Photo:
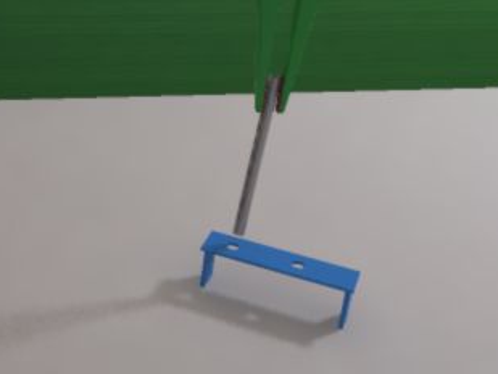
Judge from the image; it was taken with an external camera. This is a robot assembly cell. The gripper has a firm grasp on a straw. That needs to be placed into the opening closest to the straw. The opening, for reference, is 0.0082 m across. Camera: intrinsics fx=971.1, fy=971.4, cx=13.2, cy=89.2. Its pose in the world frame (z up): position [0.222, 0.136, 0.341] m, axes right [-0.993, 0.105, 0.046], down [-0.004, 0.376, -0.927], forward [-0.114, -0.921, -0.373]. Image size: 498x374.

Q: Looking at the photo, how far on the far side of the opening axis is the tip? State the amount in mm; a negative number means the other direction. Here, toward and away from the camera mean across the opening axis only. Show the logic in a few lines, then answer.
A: Tip at (238, 233), opening at (232, 246)
Gap along the axis ≈ 7.7 mm
Pushed straight in, it lands at (236, 244)
Its miss has a component of 2.3 px further from the camera
Scale that way ≈ 0.79 px/mm
Offset = 2.3 / 0.79 = 2.9 mm
So: +2.9

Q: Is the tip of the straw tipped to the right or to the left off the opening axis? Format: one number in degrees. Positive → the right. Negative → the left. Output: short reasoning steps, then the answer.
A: Tip at (238, 233)
50 mm back along its center line: (255, 158)
If it were straight, that would be at (249, 161)
The difference has a component of 6.2 px to the right
At about 1.69 px/mm, that's 6.2 / 1.69 = 3.7 mm
Its top leans asin(3.7 / 50) = 4° that way, so its tip points to the left
So: -4

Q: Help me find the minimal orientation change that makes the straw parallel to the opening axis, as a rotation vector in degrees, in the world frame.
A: [-7, 7, 0]

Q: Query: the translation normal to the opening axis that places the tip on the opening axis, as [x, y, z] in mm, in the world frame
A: [3.1, 1.9, 0.0]

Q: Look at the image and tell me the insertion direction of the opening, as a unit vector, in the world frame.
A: [0.00, 0.00, -1.00]

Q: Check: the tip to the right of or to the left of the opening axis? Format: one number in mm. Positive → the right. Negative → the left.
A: +2.2

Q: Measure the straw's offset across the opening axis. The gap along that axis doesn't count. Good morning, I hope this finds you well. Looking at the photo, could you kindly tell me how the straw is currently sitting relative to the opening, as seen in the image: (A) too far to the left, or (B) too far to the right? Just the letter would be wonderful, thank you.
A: B

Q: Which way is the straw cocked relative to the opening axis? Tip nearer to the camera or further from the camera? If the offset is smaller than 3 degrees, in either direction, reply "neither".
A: nearer

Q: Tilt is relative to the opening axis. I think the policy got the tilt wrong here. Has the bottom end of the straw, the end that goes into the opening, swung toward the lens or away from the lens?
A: toward

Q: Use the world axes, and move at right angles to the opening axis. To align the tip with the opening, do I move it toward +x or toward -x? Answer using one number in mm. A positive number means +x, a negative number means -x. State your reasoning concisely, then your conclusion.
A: Move to the right ≈ -2.2 mm, along [-0.93, 0.38, 0.00]
Move further from the camera ≈ -2.9 mm, along [-0.38, -0.93, 0.00]
x: -2.2 × -0.93 + -2.9 × -0.38 = 3.1 mm
So: +3.1
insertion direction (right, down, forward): [-0.05, 0.93, 0.37]
